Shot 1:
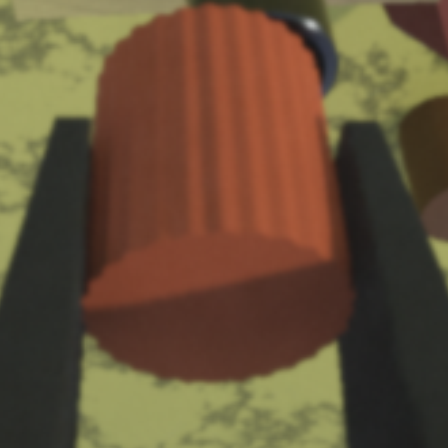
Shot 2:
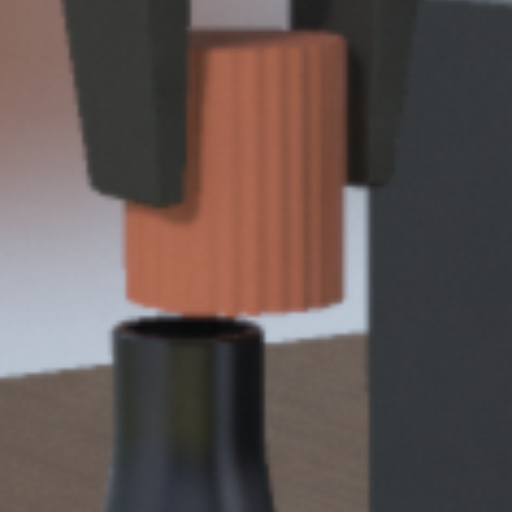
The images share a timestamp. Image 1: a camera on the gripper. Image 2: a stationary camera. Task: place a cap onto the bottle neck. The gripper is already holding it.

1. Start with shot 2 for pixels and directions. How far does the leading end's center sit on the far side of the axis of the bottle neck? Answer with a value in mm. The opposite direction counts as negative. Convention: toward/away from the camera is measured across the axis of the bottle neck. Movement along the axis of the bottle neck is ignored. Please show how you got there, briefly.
Shot 2: leading end at (234, 296), bottle neck at (187, 327)
Shot 1: leading end at (207, 93), bottle neck at (265, 74)
Let g be the gap along the axis, d the offset away from shot 2's camera, and s the offset to the right in shot 2
s ≈ 5.2 mm
In shot 2 it looks 3.4 mm out along the axis: 0.98 g + 0.18 d = 3.4
In shot 1 it looks -6.6 mm across the axis (right is positive): -0.7 d - 0.71 s = -6.6
Solving: g = 2.7 mm, d = 4.2 mm
Answer: 4.2

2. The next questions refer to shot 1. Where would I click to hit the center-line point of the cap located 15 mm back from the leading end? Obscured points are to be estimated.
(213, 198)

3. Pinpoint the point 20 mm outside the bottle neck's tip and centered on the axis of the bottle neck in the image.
(282, 212)

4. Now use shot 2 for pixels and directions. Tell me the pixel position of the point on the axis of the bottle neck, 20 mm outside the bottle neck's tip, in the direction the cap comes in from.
(186, 147)

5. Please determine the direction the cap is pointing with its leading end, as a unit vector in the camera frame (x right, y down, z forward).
[0.01, 1.00, 0.04]

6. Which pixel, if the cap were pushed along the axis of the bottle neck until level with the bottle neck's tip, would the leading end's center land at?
(235, 320)

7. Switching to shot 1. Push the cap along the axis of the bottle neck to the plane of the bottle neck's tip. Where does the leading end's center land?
(206, 76)
